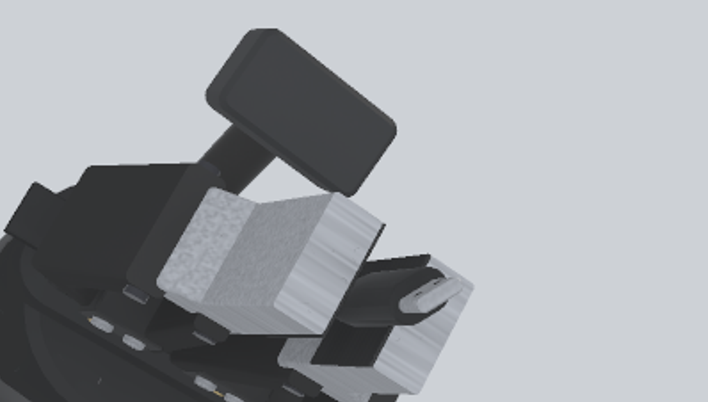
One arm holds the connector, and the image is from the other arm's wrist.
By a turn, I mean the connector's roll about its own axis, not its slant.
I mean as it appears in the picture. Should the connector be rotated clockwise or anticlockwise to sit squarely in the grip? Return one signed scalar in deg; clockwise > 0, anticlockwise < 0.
-30
